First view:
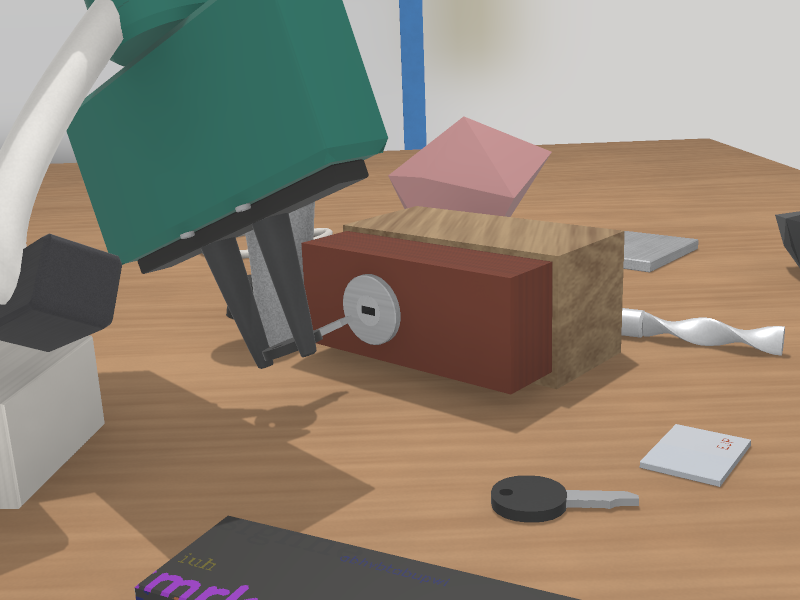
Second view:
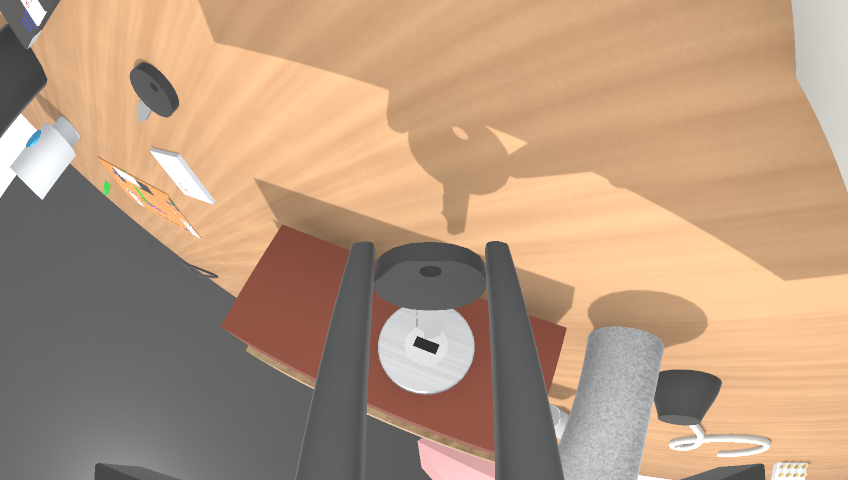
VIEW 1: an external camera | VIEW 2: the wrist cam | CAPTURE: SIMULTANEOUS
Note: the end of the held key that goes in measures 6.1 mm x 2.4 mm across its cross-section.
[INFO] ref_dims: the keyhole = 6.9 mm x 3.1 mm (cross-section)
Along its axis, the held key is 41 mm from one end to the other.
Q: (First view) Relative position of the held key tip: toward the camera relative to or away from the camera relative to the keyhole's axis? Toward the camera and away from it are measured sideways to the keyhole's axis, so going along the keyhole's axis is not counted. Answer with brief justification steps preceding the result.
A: The first view: tip at (350, 318), keyhole at (368, 310)
The second view: tip at (428, 334), keyhole at (426, 345)
Let g be the gap along the axis, d the offset away from the first view's camera, and s the offset downward in the first view
s ≈ 0.4 mm
In the first view it looks 7.1 mm out along the axis: 0.72 g + 0.7 d = 7.1
In the second view it looks 0.6 mm across the axis (right is positive): 1.0 d = 0.6
Solving: g = 9.3 mm, d = 0.6 mm
=> Away

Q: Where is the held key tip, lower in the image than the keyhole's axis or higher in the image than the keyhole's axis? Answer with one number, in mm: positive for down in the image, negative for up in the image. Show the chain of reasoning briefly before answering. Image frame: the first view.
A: Tip at (350, 318), keyhole at (368, 310)
Gap along the axis ≈ 9.3 mm
Pushed straight in, it lands at (367, 312)
Its miss has a component of 1.1 px down in the image
Scale that way ≈ 2.62 px/mm
Offset = 1.1 / 2.62 = 0.4 mm
=> 0.4

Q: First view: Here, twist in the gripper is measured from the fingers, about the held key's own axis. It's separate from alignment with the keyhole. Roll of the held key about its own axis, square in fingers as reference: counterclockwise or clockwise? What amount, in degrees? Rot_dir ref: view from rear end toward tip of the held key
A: 0 degrees

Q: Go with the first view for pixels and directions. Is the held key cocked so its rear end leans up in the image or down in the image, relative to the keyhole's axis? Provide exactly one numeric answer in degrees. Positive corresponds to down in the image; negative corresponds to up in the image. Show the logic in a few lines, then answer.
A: Tip at (350, 318)
30 mm back along its center line: (292, 344)
If it were straight, that would be at (291, 339)
The difference has a component of 5.2 px down in the image
At about 2.85 px/mm, that's 5.2 / 2.85 = 1.8 mm
Its rear end leans asin(1.8 / 30) = 3° that way, so its tip points up in the image
=> 3

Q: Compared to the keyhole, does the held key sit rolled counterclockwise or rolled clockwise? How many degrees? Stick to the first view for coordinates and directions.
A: 22 degrees counterclockwise

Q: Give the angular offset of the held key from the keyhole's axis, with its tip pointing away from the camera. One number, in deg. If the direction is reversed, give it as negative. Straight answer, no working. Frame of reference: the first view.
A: -1
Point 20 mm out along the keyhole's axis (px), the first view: (331, 324)
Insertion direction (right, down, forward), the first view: [0.65, -0.24, 0.73]
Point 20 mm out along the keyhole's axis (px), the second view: (425, 323)
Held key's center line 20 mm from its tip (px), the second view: (429, 302)
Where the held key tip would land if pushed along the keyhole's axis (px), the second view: (428, 343)

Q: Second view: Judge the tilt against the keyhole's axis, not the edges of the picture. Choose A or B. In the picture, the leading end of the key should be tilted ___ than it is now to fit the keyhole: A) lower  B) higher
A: B

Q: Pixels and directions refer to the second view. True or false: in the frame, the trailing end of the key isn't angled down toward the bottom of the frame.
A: True
